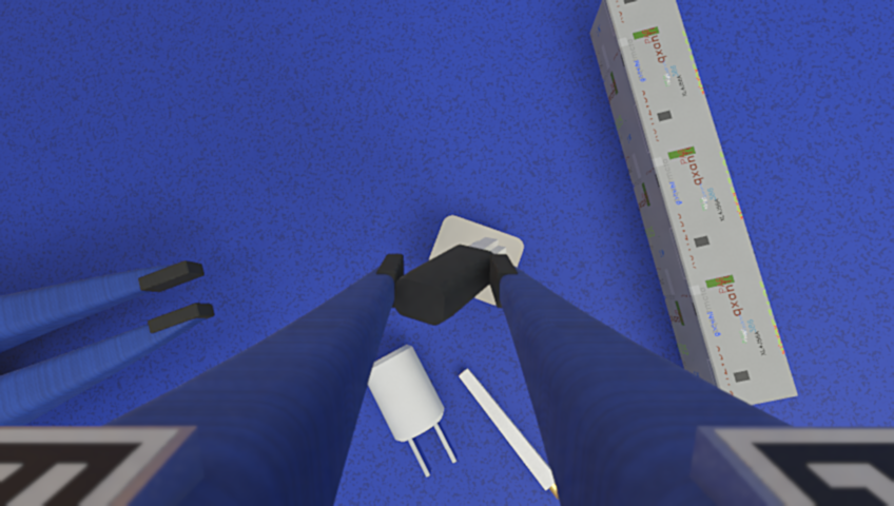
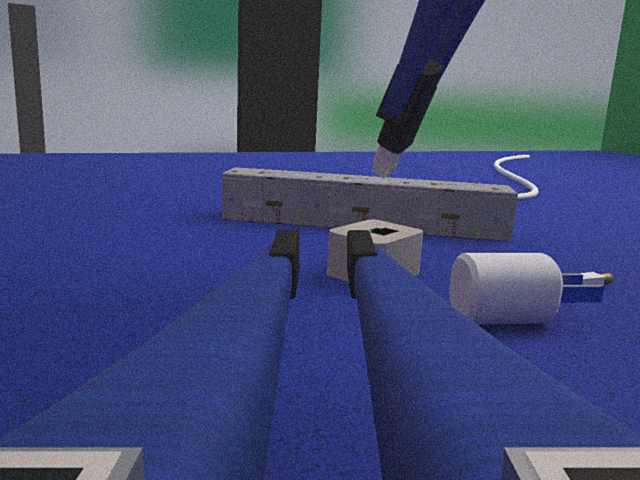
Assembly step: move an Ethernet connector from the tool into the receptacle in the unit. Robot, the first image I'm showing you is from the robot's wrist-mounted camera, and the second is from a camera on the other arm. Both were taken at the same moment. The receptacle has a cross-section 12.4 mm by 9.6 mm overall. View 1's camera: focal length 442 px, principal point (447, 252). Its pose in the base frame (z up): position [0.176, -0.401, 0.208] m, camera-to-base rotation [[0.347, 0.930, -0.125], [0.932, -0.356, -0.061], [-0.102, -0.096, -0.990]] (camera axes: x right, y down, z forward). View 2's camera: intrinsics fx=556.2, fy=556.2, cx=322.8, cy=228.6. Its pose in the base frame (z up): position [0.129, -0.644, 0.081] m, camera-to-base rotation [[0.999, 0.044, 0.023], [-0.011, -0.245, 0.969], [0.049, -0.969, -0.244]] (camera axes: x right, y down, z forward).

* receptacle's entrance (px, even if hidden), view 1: (474, 267)
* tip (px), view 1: (490, 252)
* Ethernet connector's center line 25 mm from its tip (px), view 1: (461, 272)
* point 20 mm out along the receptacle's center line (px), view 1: (472, 264)
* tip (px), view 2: (383, 170)
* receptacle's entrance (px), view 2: (384, 231)
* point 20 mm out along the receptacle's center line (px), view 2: (387, 187)
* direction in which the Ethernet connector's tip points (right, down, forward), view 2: [-0.23, 0.72, 0.66]
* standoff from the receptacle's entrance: 26.3 mm
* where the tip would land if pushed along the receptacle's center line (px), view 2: (379, 227)
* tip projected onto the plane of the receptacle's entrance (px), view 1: (490, 258)
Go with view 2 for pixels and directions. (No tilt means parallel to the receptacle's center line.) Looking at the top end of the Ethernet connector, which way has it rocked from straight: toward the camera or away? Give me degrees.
Toward the camera, 26.6°
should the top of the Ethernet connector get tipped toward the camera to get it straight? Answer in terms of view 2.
no
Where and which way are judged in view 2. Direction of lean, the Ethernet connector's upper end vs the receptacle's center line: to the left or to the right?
right
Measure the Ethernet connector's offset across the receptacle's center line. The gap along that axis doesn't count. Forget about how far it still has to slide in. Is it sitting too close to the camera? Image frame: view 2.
No
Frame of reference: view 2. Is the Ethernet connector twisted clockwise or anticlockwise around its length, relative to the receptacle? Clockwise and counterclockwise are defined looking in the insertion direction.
anticlockwise
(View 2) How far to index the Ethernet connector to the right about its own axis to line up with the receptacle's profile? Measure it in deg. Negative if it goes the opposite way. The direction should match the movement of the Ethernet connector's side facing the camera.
-9.5
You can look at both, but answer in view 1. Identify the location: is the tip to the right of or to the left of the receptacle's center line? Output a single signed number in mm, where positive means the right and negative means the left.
7.1
